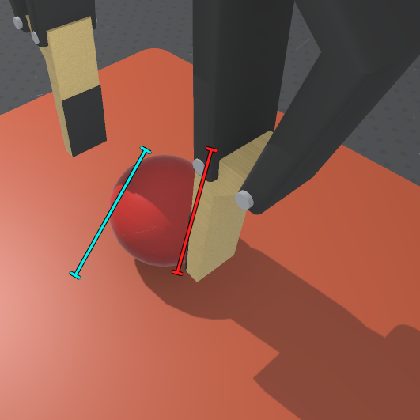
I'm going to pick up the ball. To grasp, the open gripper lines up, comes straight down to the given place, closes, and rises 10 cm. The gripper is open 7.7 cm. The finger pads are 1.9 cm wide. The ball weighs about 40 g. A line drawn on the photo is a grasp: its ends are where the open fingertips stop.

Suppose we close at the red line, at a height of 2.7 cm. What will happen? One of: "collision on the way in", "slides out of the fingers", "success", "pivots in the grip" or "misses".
success
